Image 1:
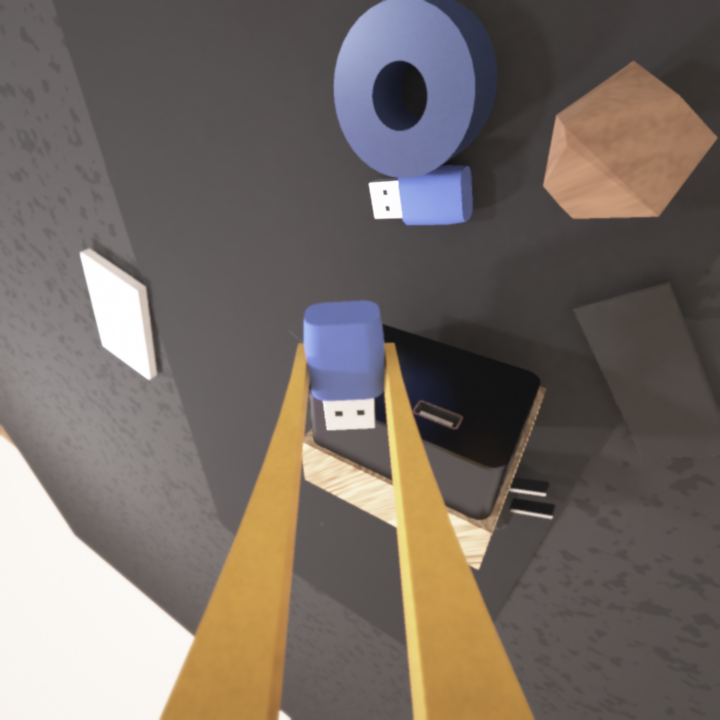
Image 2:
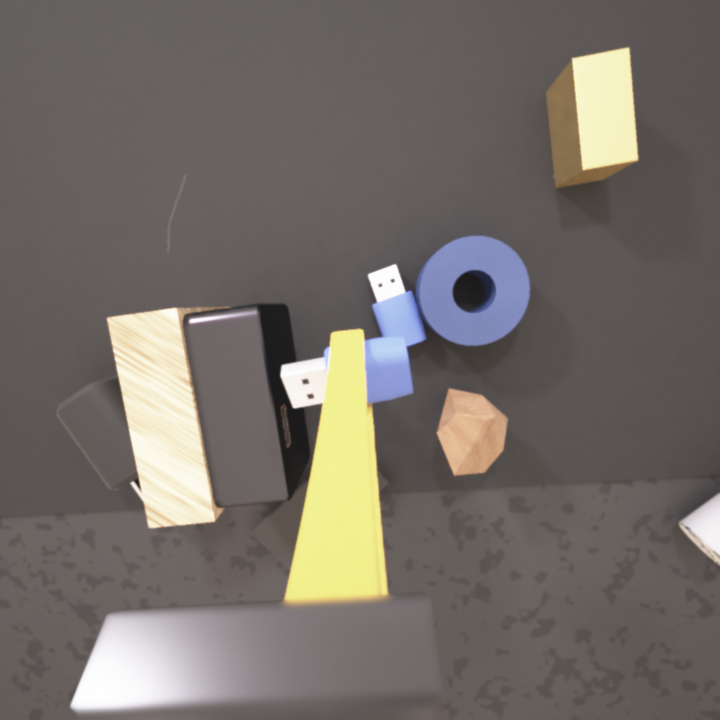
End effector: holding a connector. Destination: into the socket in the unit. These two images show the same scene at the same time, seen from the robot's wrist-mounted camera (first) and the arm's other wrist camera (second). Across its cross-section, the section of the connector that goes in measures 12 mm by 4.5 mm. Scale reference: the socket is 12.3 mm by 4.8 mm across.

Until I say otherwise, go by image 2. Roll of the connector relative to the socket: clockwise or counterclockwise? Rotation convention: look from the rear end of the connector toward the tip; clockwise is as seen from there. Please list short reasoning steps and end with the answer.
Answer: Across its tip, its midline runs from (280, 370) to (293, 403)
Matched to the socket, that would run from (282, 365) to (292, 408)
So it's rolled about 32° counterclockwise
Final answer: Counterclockwise

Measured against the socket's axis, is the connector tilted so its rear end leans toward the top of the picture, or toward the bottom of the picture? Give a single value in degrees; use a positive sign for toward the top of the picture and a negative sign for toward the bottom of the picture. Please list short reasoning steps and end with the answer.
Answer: Tip at (287, 387)
30 mm back along its center line: (398, 366)
If it were straight, that would be at (399, 373)
The difference has a component of 6.7 px toward the top of the picture
At about 3.83 px/mm, that's 6.7 / 3.83 = 1.7 mm
Its rear end leans asin(1.7 / 30) = 3° that way, so its tip points toward the bottom of the picture
Final answer: +3

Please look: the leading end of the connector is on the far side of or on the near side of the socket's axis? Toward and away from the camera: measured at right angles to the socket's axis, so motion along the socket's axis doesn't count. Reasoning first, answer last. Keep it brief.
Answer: Image 2: tip at (287, 387), socket at (285, 425)
Image 1: tip at (351, 423), socket at (437, 414)
Let g be the gap along the axis, d the offset away from image 2's camera, and s the offset downward in image 2
s ≈ -11.0 mm
In image 2 it looks 1.4 mm out along the axis: 0.97 g + 0.24 d + 0.01 s = 1.4
In image 1 it looks -20.8 mm across the axis (right is positive): 0.47 d + 0.88 s = -20.8
Solving: g = 7.4 mm, d = -23.7 mm
Final answer: Near side
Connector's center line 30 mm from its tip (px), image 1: (342, 322)
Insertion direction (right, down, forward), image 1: [0.01, 0.77, 0.63]
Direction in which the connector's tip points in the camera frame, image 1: [0.06, 0.80, 0.60]
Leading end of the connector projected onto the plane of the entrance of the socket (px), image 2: (260, 390)
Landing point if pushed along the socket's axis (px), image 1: (351, 442)

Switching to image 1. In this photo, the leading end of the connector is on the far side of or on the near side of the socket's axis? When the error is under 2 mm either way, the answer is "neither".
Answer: Near side

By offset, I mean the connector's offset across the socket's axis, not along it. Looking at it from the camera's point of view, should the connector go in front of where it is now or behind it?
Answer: behind
